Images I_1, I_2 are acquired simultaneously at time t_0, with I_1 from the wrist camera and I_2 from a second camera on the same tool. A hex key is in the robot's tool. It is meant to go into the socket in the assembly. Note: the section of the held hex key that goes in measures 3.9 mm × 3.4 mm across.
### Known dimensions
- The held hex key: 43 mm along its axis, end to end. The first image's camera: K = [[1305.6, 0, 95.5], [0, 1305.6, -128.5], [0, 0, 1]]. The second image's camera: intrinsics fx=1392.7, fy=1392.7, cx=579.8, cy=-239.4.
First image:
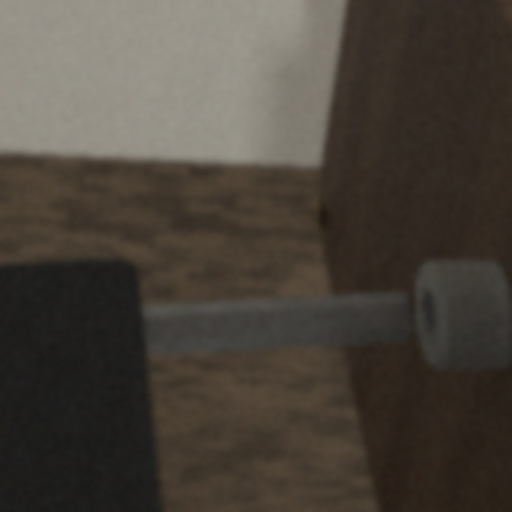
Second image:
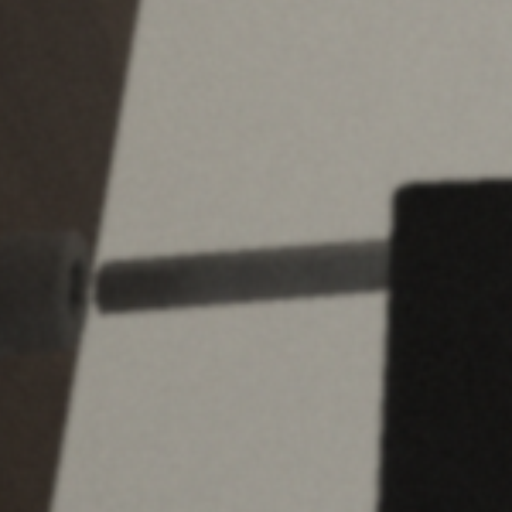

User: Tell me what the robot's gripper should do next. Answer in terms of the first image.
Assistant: Twist the hex key 4 degrees anticlockwise, as seen from its tail end. Then push it straight in.
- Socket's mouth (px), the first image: (428, 315)
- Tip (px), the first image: (409, 316)
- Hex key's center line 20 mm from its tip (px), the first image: (168, 328)
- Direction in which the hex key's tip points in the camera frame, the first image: [1.00, -0.04, 0.02]
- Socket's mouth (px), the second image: (77, 289)
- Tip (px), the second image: (99, 288)
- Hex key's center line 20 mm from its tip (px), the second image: (363, 266)
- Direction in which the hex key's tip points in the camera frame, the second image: [-1.00, 0.06, -0.05]
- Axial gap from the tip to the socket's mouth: 1.6 mm
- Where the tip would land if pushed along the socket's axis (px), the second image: (77, 289)
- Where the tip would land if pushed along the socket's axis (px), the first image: (428, 316)
